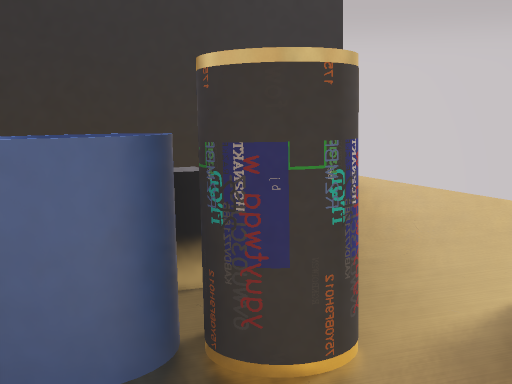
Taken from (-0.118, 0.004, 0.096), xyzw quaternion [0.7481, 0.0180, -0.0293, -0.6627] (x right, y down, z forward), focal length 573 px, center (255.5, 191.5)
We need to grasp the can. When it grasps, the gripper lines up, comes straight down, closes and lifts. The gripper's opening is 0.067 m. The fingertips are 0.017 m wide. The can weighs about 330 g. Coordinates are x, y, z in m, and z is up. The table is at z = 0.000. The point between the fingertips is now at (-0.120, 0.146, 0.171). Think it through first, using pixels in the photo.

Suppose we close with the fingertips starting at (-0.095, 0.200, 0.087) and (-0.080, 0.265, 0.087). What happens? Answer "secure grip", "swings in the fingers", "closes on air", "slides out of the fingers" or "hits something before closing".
Open fingertips: (362, 147) and (380, 140)
Their height above the table: 0.087 m
Way in: clear.
The fingers overlap it by 0.035 m from their tips.
They meet a corner or a slope.
That's too steep for friction to hold.
Answer: slides out of the fingers
